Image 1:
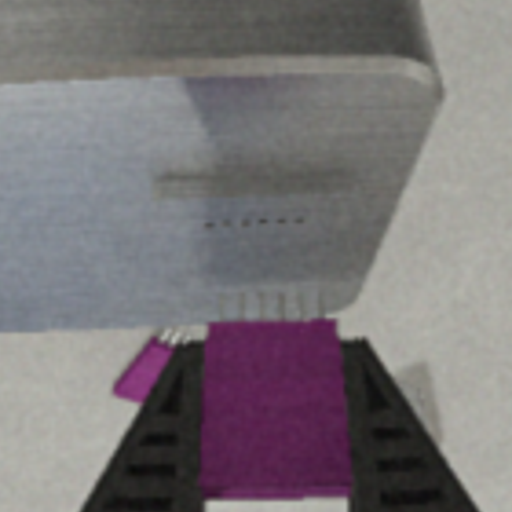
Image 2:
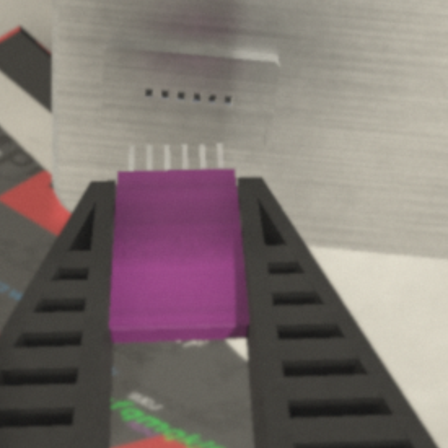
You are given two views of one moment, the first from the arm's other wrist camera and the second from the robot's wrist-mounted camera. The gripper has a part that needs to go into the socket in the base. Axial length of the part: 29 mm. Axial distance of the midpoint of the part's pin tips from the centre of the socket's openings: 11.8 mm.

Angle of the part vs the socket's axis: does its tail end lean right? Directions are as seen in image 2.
Yes
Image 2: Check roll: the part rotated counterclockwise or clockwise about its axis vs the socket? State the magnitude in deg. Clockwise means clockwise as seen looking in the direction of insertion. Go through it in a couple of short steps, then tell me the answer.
Across its tip, its midline runs from (129, 147) to (222, 145)
Matched to the socket, that would run from (129, 144) to (221, 147)
So it's rolled about 4° counterclockwise
Answer: Counterclockwise, 4 degrees
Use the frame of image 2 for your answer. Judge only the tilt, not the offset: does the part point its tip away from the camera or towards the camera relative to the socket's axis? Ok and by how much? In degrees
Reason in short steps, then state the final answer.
Tip at (175, 146)
20 mm back along its center line: (178, 266)
If it were straight, that would be at (165, 230)
The difference has a component of 39.4 px away from the camera
At about 6.51 px/mm, that's 39.4 / 6.51 = 6.1 mm
Its tail end leans asin(6.1 / 20) = 18° that way, so its tip points towards the camera
Answer: Towards, 18 degrees
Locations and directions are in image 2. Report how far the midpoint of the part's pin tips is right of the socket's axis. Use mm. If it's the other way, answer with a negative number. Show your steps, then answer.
Tip at (175, 146), socket at (188, 96)
Gap along the axis ≈ 11.8 mm
Pushed straight in, it lands at (180, 108)
Its miss has a component of 6.5 px left
Scale that way ≈ 6.28 px/mm
Offset = 6.5 / 6.28 = 1.0 mm
Answer: -1.0
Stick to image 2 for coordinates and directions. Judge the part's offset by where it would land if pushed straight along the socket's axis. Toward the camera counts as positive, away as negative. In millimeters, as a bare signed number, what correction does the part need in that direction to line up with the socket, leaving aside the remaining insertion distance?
2.2
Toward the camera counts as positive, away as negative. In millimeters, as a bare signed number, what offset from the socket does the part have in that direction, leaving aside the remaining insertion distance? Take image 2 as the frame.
-2.2
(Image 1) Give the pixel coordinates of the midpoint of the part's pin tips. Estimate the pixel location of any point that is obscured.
(271, 294)
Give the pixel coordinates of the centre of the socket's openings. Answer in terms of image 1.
(254, 223)
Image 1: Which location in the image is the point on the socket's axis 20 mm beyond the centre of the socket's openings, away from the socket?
(267, 360)
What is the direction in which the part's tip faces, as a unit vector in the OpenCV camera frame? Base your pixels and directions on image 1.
[-0.03, -0.68, 0.73]
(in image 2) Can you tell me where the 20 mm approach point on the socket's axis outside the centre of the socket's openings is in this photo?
(181, 164)
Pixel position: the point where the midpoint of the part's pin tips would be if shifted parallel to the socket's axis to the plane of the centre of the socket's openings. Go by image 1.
(263, 215)
